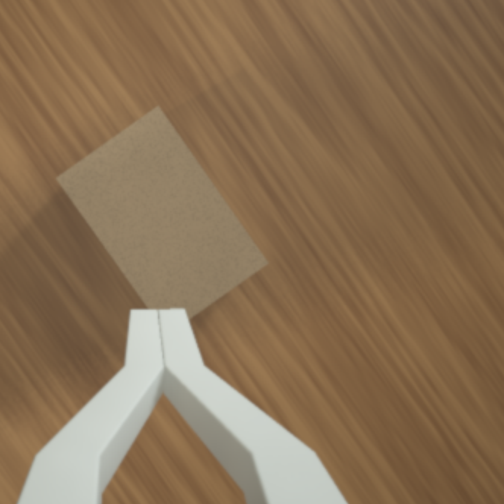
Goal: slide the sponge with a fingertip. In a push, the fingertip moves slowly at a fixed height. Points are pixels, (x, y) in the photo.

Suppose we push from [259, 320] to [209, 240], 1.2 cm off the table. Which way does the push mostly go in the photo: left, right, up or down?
up

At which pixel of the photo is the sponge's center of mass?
[160, 220]

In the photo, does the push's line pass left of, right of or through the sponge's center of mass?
Right of it

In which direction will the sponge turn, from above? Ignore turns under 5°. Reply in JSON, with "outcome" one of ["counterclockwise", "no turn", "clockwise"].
{"outcome": "counterclockwise"}
